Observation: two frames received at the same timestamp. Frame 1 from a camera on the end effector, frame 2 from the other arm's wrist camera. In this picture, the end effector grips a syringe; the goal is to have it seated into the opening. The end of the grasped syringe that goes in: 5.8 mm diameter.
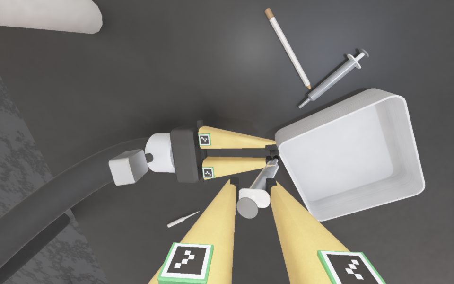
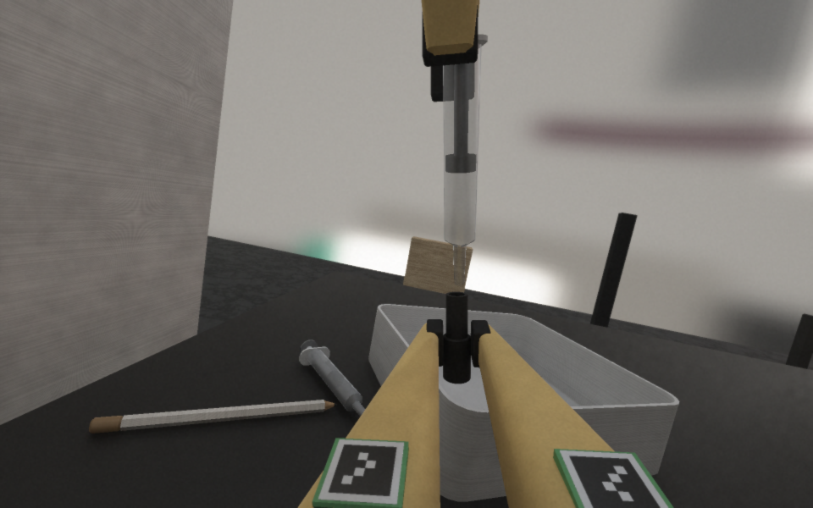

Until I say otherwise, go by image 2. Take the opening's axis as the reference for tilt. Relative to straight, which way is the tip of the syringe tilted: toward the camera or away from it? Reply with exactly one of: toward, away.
away

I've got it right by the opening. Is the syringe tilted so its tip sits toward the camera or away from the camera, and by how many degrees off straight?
Tip away from the camera, 16°

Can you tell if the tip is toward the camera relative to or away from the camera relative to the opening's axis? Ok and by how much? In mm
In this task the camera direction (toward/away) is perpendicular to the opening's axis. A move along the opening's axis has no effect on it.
0 mm
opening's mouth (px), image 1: (276, 158)
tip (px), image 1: (276, 160)
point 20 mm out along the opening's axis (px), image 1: (277, 163)
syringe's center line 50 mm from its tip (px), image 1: (266, 175)
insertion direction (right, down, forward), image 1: [0.14, -0.24, 0.96]
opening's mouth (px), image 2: (456, 294)
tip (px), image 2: (459, 283)
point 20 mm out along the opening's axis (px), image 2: (456, 251)
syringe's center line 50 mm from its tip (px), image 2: (460, 175)
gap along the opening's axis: 5 mm
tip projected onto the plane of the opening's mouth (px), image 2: (459, 294)
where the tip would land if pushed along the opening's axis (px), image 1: (275, 158)
